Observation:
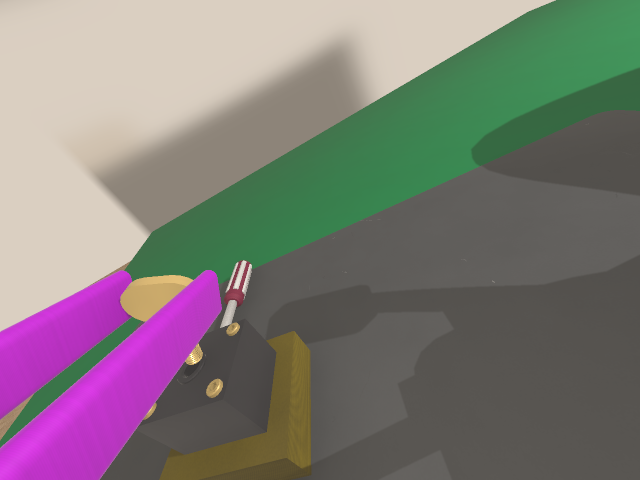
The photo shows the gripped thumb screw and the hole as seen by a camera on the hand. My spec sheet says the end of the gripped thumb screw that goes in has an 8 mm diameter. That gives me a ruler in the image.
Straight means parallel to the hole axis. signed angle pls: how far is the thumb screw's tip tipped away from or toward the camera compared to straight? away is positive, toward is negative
+20°
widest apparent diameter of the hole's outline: 22 px
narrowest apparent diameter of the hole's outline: 9 px
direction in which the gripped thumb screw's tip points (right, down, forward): [0.02, 0.84, 0.54]
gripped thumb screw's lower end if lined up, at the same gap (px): (187, 364)
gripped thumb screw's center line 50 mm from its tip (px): (155, 280)
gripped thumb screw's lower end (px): (194, 357)
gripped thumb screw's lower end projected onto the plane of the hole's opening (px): (197, 360)
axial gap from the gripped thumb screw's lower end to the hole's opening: 2 mm
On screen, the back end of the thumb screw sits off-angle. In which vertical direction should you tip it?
Down
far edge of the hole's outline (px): (187, 363)
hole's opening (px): (191, 366)
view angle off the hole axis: 58 degrees
